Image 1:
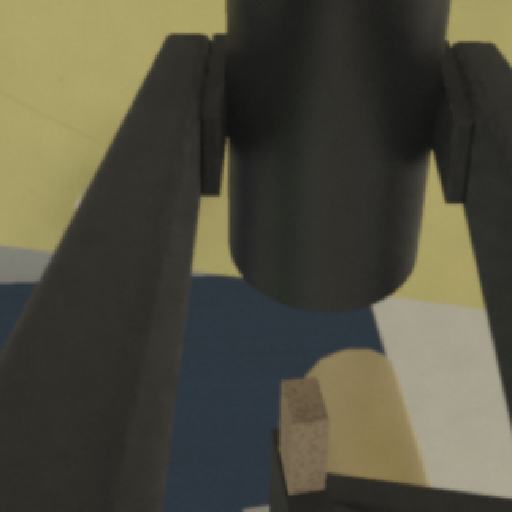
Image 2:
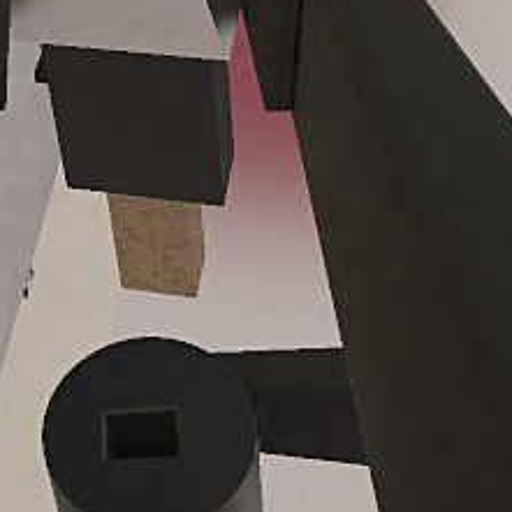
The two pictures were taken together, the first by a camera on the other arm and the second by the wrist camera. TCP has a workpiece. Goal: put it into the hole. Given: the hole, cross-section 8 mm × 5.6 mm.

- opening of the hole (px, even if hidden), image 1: (325, 235)
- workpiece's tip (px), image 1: (305, 400)
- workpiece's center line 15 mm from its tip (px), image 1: (301, 464)
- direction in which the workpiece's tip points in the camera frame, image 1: [0.00, -0.82, -0.57]
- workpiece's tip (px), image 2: (163, 272)
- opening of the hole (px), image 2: (141, 432)
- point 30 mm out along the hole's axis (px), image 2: (114, 272)
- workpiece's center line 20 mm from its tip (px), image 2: (147, 143)
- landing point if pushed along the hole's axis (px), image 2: (183, 417)
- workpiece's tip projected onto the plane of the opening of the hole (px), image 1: (312, 262)

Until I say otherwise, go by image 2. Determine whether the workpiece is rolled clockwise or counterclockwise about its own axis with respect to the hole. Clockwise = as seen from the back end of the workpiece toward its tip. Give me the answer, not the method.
clockwise

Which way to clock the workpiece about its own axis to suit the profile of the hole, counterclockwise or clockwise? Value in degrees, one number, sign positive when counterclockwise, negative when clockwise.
14

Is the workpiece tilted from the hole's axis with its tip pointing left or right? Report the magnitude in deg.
0°

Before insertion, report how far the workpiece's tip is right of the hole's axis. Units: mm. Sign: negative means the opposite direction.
4.9

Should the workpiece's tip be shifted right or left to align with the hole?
left

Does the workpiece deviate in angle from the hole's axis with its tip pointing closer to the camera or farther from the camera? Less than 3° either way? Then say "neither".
neither

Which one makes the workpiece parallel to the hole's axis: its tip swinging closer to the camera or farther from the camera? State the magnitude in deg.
0°

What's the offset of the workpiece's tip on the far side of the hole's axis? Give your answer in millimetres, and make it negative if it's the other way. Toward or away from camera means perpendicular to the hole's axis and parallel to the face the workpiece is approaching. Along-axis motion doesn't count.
1.2

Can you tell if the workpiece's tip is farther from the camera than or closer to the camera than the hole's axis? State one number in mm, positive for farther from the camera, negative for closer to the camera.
1.2

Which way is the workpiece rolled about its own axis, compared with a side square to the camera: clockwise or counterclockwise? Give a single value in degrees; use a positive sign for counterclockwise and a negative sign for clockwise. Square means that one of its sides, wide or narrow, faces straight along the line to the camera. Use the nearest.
-17
